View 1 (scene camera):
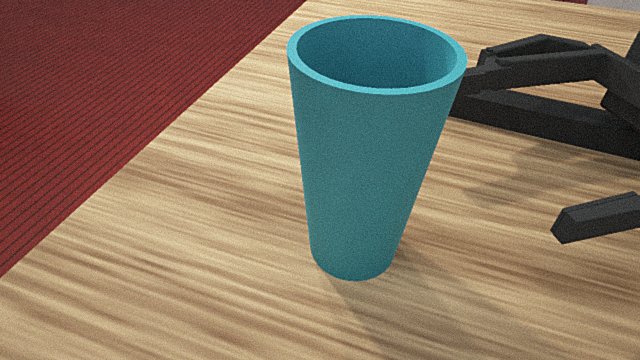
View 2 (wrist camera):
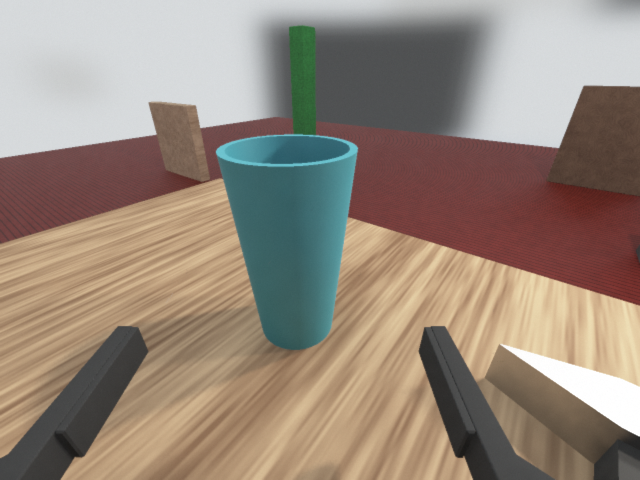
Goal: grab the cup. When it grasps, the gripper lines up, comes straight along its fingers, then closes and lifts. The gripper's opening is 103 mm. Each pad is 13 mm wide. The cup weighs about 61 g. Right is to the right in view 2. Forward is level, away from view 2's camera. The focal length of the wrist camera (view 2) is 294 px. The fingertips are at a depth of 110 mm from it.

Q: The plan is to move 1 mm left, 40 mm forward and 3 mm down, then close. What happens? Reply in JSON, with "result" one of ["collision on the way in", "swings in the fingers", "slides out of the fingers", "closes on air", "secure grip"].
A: {"result": "slides out of the fingers"}
